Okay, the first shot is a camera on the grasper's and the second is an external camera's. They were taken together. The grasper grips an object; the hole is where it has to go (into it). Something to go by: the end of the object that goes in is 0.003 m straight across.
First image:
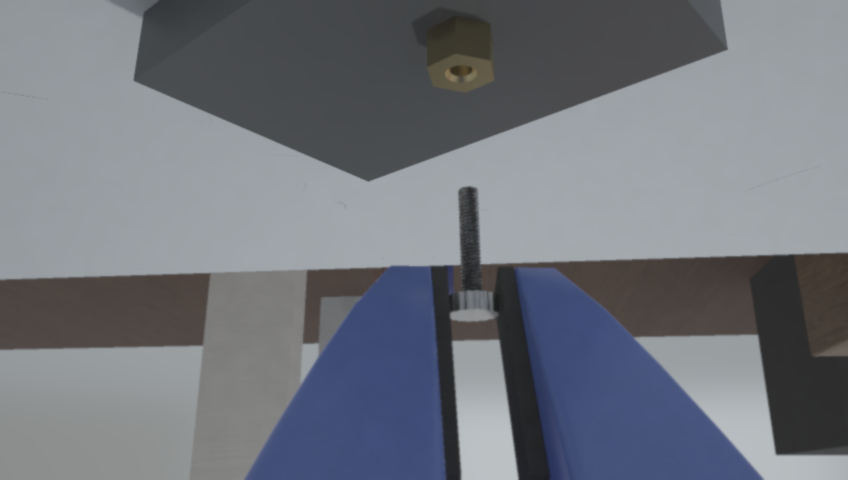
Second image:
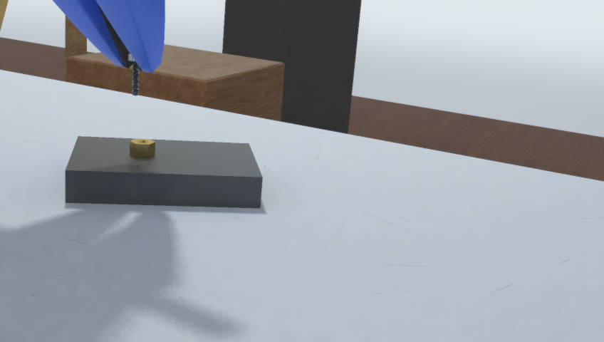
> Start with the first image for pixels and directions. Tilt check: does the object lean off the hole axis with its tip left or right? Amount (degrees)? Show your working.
Tip at (468, 189)
10 mm back along its center line: (470, 256)
If it were straight, that would be at (469, 256)
The difference has a component of 1.3 px right
At about 7.2 px/mm, that's 1.3 / 7.2 = 0.2 mm
Its rear end leans asin(0.2 / 10) = 1° that way, so its tip points left
Answer: left, 1°
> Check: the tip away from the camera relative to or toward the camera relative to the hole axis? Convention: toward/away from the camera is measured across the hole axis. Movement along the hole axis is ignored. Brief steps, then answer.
The first image: tip at (468, 189), hole at (461, 74)
The second image: tip at (135, 95), hole at (142, 141)
Let g be the gap along the axis, d the offset away from the first image's camera, and s the offset to the right in the first image
s ≈ 0.8 mm
In the first image it looks 16.2 mm out along the axis: 0.85 g + 0.53 d = 16.2
In the second image it looks -3.9 mm across the axis (right is positive): 0.62 d - 0.79 s = -3.9
Solving: g = 22.3 mm, d = -5.3 mm
Answer: toward
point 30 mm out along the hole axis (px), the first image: (463, 251)
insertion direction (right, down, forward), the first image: [0.00, -0.95, 0.32]
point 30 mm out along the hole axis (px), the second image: (144, 77)
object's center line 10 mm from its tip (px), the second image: (135, 73)
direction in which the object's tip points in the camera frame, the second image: [-0.07, 0.96, 0.27]
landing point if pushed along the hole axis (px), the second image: (133, 143)
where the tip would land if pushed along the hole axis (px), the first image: (465, 54)
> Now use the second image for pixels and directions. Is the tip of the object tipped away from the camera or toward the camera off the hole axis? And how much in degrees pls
0°
